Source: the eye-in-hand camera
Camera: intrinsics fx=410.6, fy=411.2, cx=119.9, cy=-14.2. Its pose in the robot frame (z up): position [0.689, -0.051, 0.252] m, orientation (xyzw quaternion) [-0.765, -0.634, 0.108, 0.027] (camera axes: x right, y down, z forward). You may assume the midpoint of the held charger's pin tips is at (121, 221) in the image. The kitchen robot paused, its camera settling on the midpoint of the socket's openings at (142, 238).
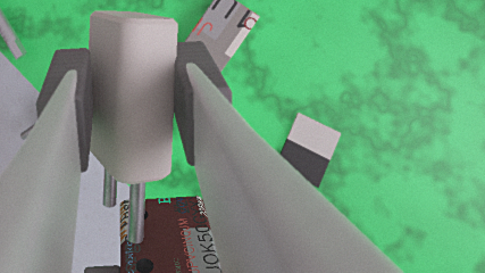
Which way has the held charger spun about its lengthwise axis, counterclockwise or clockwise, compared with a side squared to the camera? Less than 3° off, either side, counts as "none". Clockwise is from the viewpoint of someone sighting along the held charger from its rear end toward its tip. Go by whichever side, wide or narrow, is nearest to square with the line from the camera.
counterclockwise
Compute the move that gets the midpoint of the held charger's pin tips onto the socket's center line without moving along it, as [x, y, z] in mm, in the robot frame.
[1.4, 6.0, 1.1]
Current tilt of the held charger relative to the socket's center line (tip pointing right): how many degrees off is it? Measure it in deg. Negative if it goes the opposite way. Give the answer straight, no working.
-6
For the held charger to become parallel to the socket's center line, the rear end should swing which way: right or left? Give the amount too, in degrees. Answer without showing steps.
left, 6°
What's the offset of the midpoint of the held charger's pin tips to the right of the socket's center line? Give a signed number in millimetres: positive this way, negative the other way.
-6
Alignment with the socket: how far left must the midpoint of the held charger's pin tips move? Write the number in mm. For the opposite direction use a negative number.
-6
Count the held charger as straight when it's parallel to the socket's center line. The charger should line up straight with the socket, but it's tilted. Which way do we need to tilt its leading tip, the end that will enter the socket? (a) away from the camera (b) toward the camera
a
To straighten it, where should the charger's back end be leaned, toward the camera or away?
It should be leaned toward the camera.
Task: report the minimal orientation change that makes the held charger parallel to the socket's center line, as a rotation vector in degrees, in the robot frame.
[3, 11, 4]
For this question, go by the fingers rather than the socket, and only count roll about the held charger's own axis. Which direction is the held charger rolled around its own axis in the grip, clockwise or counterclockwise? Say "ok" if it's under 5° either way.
counterclockwise
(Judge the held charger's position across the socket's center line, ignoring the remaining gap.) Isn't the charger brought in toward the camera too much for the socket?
No
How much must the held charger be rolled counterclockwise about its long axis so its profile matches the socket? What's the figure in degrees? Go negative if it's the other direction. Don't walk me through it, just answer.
-23
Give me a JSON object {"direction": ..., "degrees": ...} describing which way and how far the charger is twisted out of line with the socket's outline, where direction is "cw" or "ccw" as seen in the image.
{"direction": "ccw", "degrees": 23}
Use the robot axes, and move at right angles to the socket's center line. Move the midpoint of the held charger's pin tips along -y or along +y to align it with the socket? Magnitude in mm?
+y, 6 mm
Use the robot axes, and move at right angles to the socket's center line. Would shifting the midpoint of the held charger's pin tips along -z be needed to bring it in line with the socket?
no
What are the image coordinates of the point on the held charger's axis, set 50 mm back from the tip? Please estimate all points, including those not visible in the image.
(129, 51)
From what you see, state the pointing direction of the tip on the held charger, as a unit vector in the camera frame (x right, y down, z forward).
[-0.05, 1.00, 0.00]
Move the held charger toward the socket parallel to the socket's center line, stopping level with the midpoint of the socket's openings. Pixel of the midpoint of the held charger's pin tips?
(122, 234)
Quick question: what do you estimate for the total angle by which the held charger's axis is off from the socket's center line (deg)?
12°
